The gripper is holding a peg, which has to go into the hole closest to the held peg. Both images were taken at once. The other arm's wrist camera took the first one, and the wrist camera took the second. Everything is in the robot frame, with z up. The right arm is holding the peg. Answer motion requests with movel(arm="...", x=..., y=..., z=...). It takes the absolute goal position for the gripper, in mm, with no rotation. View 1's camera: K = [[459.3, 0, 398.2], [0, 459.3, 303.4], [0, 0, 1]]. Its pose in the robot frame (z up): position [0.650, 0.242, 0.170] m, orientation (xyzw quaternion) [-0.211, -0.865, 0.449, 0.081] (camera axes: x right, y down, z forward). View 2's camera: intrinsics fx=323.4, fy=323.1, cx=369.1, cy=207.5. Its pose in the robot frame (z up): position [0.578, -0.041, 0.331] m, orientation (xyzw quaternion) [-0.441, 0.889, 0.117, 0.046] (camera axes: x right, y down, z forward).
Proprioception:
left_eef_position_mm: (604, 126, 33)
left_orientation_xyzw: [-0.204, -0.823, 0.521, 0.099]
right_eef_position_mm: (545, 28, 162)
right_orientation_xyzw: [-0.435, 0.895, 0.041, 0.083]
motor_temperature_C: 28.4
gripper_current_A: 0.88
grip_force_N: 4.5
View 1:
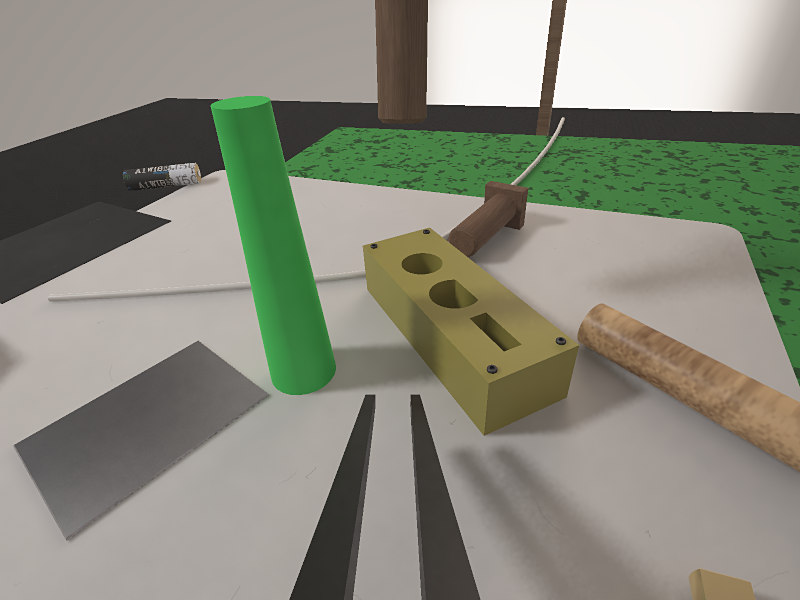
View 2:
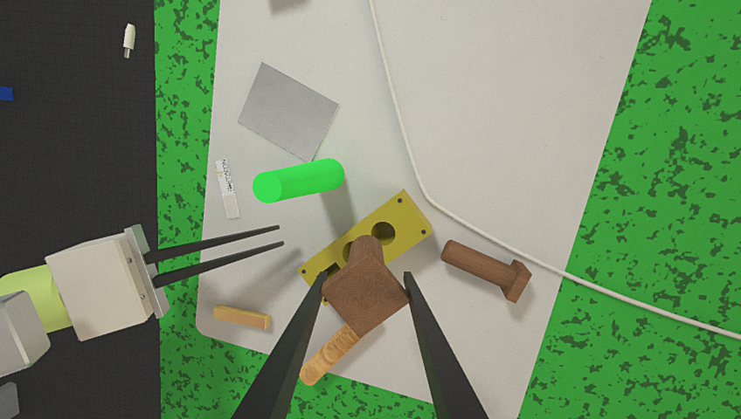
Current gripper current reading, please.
0.88 A
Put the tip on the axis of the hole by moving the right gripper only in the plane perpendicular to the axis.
movel(arm="right", x=538, y=32, z=162)
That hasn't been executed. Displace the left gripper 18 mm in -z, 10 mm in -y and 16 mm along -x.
movel(arm="left", x=588, y=116, z=15)
